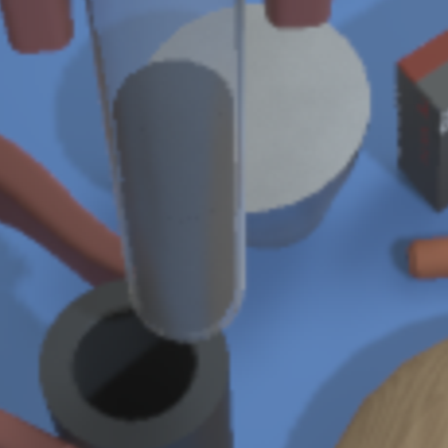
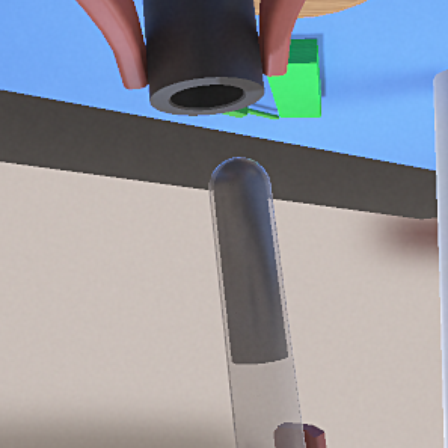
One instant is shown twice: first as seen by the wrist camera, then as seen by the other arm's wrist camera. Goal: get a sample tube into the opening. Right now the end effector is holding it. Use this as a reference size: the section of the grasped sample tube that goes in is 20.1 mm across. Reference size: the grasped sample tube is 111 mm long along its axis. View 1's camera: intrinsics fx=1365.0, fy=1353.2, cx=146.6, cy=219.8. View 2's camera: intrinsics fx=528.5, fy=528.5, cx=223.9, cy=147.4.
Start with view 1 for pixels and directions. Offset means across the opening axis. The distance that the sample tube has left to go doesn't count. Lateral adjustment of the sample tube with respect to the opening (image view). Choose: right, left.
Left
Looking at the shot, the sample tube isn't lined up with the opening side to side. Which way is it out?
Right
